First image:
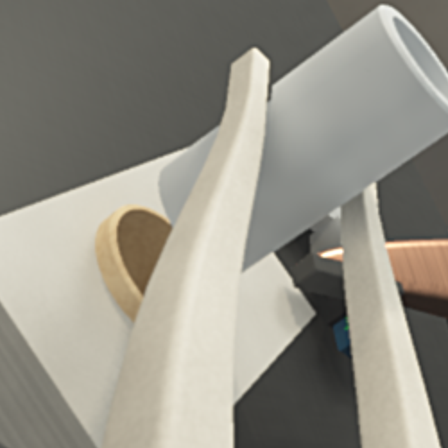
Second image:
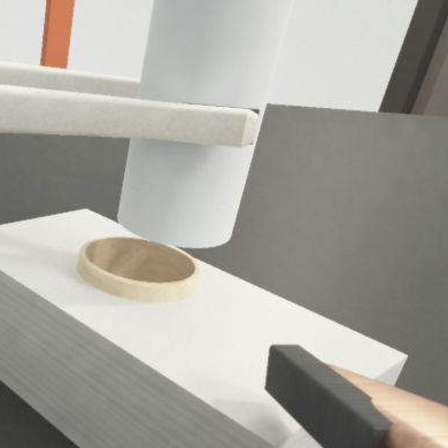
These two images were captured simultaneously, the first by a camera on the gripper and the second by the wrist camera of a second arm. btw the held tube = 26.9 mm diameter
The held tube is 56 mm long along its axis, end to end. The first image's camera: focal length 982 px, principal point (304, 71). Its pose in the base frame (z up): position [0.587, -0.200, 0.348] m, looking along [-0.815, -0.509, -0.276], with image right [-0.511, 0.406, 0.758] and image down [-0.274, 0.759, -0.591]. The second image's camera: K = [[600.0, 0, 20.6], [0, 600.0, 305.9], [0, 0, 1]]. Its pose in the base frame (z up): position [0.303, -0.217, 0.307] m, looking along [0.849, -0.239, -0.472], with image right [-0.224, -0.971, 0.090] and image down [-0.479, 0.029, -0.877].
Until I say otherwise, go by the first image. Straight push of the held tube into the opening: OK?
No. Shift the held tube 3 mm toward the bottom of the picture and 5 mm toward the viewer. Then push it straight in.

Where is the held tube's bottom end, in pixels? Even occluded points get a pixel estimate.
(203, 219)

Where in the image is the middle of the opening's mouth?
(166, 266)

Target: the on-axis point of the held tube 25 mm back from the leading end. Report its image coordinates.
(298, 151)

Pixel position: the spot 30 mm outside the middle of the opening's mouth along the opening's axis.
(278, 183)

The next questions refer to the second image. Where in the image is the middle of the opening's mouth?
(139, 258)

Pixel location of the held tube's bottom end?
(173, 224)

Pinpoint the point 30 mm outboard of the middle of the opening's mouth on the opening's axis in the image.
(163, 137)

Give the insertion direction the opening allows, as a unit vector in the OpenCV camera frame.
[-0.09, 0.88, 0.47]

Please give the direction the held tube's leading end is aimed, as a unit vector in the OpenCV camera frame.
[-0.08, 0.87, 0.49]

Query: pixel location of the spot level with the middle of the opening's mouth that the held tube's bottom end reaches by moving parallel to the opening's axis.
(164, 263)

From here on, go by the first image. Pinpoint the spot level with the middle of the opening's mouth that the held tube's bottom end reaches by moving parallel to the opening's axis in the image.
(167, 246)
